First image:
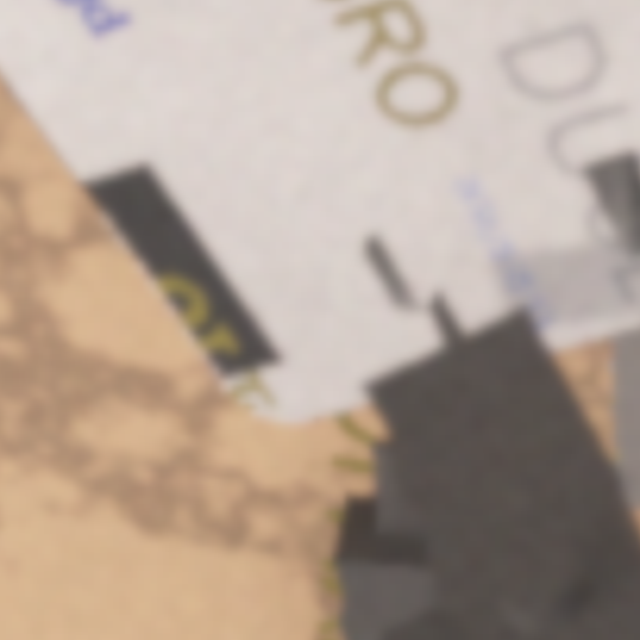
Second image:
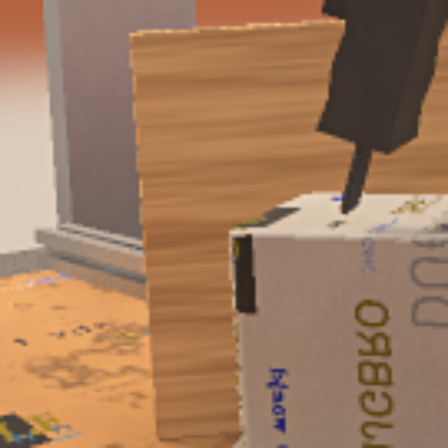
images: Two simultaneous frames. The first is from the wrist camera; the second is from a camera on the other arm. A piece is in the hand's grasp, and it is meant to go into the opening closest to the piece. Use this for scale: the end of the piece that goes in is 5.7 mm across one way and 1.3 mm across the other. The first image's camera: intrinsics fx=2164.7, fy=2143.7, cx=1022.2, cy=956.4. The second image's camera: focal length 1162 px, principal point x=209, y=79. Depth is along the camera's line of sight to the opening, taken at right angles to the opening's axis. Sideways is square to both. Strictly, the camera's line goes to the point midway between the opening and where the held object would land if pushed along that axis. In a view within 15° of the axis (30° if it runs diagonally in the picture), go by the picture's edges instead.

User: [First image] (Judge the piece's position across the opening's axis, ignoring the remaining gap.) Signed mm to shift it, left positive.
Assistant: 4 mm
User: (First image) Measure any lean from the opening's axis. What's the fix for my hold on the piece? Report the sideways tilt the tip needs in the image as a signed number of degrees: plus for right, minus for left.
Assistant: 17°
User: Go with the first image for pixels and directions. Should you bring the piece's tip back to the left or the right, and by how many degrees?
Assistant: The right, 17°
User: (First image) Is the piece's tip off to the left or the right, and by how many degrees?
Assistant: The left, 17°
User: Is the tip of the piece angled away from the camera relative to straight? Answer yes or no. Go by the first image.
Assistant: yes
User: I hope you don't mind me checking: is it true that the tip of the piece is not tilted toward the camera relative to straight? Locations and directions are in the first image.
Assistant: Yes
